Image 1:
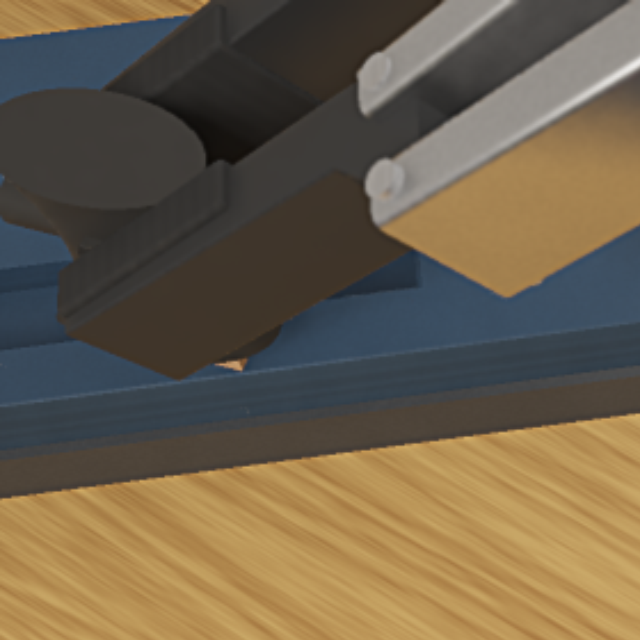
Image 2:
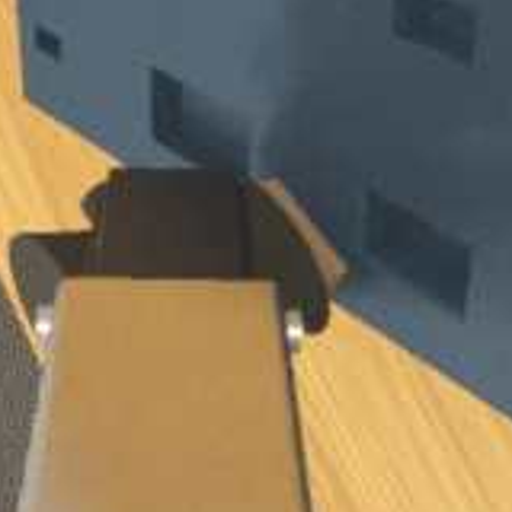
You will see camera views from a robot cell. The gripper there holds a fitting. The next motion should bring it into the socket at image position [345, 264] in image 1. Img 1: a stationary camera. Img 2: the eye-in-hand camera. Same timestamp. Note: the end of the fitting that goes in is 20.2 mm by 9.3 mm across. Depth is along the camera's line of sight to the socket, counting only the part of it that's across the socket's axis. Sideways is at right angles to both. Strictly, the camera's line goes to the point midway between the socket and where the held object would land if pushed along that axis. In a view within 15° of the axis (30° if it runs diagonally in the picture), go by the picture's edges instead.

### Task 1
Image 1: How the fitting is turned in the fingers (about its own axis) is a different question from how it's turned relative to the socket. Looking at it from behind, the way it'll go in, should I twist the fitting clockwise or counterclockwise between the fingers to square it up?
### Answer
counterclockwise
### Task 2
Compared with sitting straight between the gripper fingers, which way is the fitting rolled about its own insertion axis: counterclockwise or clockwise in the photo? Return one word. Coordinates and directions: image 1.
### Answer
clockwise
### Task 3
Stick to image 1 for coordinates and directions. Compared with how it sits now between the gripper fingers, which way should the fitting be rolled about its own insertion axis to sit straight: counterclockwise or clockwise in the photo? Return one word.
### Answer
counterclockwise
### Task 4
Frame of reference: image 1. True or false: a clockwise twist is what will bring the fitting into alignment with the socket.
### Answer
False
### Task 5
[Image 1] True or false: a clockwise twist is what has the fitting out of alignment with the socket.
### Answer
True
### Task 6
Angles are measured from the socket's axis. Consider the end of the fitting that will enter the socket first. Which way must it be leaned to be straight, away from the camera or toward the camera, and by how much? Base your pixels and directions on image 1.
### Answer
Away from the camera, 1.7°
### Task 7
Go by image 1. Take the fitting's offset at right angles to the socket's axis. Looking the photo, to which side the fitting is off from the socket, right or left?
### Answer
Left
